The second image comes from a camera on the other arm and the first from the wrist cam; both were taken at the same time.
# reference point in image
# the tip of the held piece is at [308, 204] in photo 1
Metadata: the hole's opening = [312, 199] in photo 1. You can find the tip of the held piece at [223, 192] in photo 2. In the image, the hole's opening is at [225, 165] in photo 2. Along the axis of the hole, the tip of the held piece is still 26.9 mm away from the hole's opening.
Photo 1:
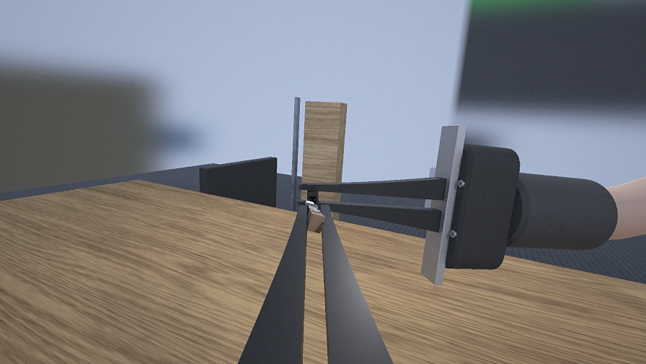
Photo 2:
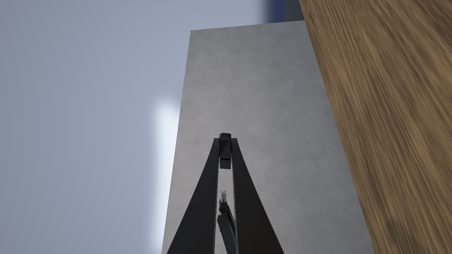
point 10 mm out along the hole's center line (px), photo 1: [312, 203]
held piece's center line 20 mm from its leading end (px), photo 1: [312, 213]
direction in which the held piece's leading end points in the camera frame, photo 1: [-0.12, -0.14, 0.98]
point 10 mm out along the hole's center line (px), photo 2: [226, 177]
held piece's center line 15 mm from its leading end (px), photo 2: [223, 207]
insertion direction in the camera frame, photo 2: [-0.02, -0.85, -0.52]
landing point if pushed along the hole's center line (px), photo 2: [222, 163]
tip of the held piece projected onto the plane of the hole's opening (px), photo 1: [309, 195]
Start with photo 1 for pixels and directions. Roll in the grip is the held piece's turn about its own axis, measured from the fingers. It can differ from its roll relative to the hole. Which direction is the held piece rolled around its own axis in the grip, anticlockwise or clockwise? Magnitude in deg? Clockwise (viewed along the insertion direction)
Can't tell exactly from this view: somewhere between 43° clockwise and 5° clockwise. A closer look or another angle would help.
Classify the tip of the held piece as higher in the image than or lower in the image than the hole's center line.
higher
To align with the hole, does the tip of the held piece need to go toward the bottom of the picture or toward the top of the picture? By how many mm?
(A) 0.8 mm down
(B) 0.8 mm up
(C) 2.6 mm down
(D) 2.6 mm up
C
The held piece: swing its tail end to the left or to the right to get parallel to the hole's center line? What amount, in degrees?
left, 5°
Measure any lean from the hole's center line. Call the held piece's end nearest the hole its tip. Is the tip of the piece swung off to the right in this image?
No.
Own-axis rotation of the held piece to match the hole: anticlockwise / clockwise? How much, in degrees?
Unclear from this view: somewhere between 5° anticlockwise and 42° anticlockwise. A closer look or another angle would help.
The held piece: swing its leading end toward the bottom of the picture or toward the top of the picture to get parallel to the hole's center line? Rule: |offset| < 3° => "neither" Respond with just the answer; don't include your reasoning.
neither
